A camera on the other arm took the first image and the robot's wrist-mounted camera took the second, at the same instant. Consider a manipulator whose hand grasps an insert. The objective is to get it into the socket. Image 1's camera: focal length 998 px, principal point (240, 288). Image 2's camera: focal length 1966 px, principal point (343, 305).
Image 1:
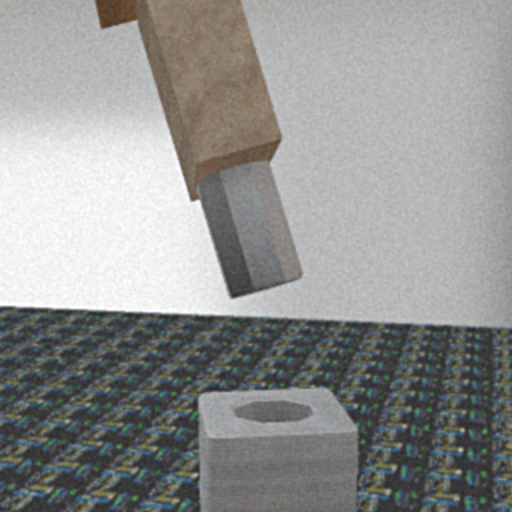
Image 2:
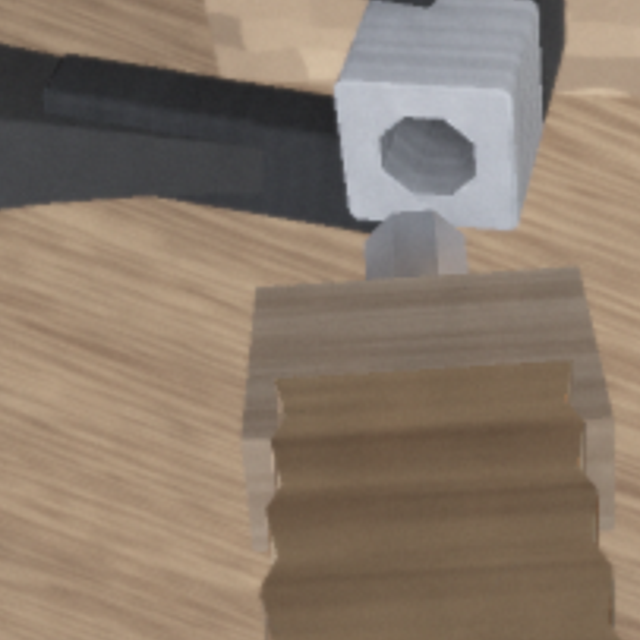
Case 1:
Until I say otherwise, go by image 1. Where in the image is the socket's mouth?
(273, 409)
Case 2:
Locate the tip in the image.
(266, 288)
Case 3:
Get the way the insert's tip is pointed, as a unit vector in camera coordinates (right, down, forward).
[0.29, 0.96, -0.05]
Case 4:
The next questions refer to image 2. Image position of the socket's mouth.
(426, 159)
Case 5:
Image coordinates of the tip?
(415, 253)
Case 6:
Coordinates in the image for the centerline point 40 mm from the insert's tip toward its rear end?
(433, 534)
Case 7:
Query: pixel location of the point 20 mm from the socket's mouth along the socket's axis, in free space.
(375, 318)
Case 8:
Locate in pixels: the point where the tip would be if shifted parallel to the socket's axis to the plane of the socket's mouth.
(446, 156)
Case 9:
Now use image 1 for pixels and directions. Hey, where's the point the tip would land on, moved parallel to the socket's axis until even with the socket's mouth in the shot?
(267, 404)
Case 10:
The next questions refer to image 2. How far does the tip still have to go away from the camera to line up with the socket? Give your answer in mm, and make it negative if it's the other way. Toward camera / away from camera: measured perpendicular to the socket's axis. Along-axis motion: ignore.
+1.0
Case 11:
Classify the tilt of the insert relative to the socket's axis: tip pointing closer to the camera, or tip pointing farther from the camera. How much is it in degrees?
farther, 19°
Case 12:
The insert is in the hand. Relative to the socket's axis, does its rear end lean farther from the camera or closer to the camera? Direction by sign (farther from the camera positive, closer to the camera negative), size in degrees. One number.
-19
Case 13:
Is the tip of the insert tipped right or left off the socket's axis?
left
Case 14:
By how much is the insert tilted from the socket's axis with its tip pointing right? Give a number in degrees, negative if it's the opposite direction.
-9
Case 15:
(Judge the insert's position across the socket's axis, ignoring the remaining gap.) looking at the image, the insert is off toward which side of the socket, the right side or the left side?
the right side
